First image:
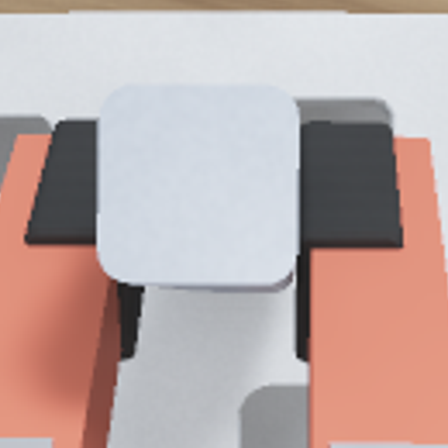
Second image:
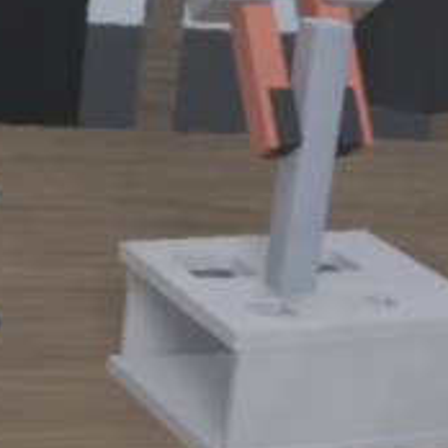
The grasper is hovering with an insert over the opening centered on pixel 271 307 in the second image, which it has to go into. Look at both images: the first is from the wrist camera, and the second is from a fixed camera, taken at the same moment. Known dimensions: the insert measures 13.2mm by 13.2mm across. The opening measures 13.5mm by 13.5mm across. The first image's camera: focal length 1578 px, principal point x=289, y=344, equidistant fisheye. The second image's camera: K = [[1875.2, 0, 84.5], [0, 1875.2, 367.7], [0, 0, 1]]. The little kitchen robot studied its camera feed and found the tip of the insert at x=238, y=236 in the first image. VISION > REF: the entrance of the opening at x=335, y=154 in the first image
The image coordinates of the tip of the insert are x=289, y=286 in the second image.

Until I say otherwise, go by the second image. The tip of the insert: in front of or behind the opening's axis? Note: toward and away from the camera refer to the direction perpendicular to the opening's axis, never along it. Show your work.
Lower end at x=289, y=286, opening at x=271, y=307
Gap along the axis ≈ 2.5 mm
Pushed straight in, it lands at x=288, y=294
Its miss has a component of 15.4 px away from the viewer
Scale that way ≈ 1.05 px/mm
Offset = 15.4 / 1.05 = 14.7 mm
=> behind
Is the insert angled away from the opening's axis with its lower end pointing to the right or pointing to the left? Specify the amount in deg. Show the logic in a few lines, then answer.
Lower end at x=289, y=286
50 mm back along its center line: x=310, y=132
If it were straight, that would be at x=310, y=133
The difference has a component of 0.2 px to the left
At about 3.29 px/mm, that's 0.2 / 3.29 = 0.1 mm
Its upper end leans asin(0.1 / 50) = 0° that way
=> 0°
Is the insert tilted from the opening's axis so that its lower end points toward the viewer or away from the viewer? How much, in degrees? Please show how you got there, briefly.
If it were straight, the insert would be seen about 71° from end-on
It's seen about 72° from end-on
Its upper end leans 72 - 71 = 1° away from the viewer, so its lower end points toward the viewer
=> 1° toward
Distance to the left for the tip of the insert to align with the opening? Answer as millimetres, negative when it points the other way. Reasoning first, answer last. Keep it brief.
Lower end at x=289, y=286, opening at x=271, y=307
Gap along the axis ≈ 2.5 mm
Pushed straight in, it lands at x=288, y=294
Its miss has a component of 14.6 px to the right
Scale that way ≈ 3.22 px/mm
Offset = 14.6 / 3.22 = 4.5 mm
=> +4.5
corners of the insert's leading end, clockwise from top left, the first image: x=184, y=180, x=295, y=181, x=293, y=293, x=182, y=291
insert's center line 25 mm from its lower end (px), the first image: x=231, y=226
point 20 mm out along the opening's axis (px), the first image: x=342, y=135
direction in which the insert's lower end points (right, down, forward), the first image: [0.00, -0.03, 1.00]
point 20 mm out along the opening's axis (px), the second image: x=279, y=246
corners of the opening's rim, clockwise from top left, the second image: x=241, y=301, x=280, y=299, x=301, y=314, x=262, y=316
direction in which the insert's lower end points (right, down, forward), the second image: [-0.09, 0.93, 0.36]
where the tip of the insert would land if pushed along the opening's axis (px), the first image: x=239, y=237
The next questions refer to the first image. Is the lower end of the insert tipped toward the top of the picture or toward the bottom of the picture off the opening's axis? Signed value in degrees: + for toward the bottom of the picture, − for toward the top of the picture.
-1
